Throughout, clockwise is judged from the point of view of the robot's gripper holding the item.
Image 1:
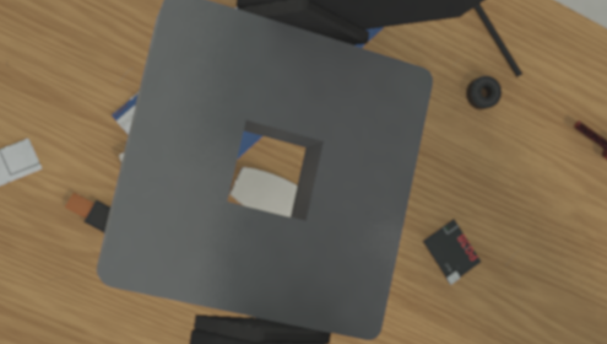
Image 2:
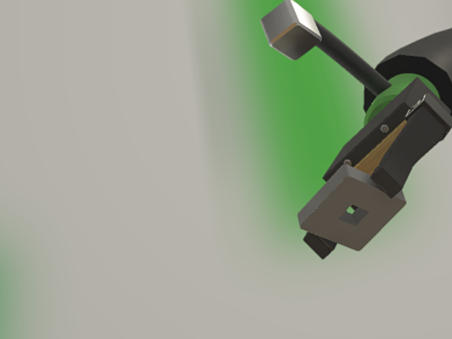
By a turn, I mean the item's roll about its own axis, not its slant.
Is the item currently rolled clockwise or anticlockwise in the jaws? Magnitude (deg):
5° clockwise
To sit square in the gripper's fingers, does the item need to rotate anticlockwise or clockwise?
anticlockwise
